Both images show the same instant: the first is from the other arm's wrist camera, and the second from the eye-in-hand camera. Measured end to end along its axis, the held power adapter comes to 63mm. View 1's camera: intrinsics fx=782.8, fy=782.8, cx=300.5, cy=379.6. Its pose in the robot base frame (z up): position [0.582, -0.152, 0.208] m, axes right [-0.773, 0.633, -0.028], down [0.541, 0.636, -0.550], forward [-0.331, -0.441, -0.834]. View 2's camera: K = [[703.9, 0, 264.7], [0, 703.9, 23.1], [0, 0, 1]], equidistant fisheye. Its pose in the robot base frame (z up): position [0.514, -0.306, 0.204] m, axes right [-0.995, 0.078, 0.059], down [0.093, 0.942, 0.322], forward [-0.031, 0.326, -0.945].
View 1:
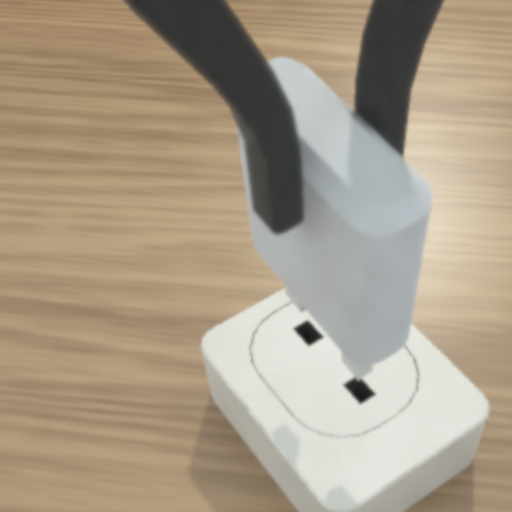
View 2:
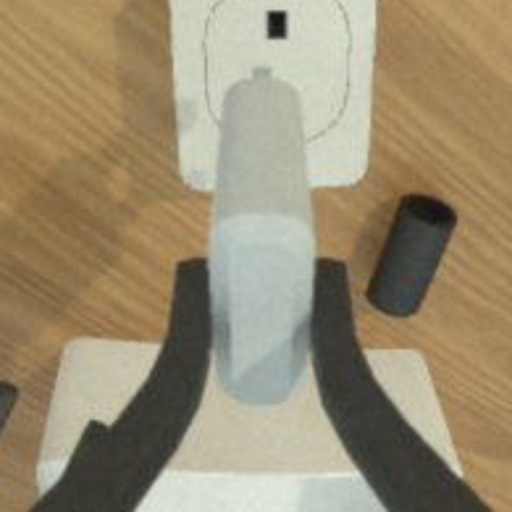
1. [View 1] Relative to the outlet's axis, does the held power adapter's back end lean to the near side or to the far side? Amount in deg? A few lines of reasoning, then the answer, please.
Tip at [328, 333]
50 mm back along its center line: [327, 182]
If it were straight, that would be at [328, 163]
The difference has a component of 18.2 px to the near side
At about 3.93 px/mm, that's 18.2 / 3.93 = 4.6 mm
Its back end leans asin(4.6 / 50) = 5° that way, so its tip points to the far side
Answer: 5° to the near side
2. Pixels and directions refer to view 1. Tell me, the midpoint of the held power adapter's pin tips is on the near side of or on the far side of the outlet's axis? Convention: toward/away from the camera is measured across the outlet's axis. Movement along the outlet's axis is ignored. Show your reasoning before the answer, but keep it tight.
View 1: tip at [328, 333], outlet at [333, 360]
View 2: tip at [261, 122], outlet at [277, 66]
Let g be the gap along the axis, d the offset away from view 1's camera, and s the offset to the right in view 1
s ≈ -1.3 mm
In view 1 it looks 6.3 mm out along the axis: 0.57 g + 0.82 d = 6.3
In view 2 it looks 11.5 mm out along the axis: 0.39 g - 0.63 d + 0.68 s = 11.5
Solving: g = 20.8 mm, d = -6.8 mm
Answer: near side
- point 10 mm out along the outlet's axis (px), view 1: [333, 337]
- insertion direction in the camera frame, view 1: [0.03, 0.55, 0.83]
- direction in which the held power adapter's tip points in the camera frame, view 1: [0.03, 0.47, 0.88]
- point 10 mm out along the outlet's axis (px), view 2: [280, 82]
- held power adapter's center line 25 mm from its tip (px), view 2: [261, 188]
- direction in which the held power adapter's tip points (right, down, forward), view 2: [0.00, -0.39, 0.92]
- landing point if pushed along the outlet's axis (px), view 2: [257, 84]
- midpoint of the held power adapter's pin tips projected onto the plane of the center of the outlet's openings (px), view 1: [327, 382]
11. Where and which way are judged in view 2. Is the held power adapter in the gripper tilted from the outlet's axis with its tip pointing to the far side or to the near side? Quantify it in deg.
4° to the near side
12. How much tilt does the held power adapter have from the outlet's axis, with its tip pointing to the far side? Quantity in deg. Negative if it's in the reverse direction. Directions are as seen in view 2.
-4
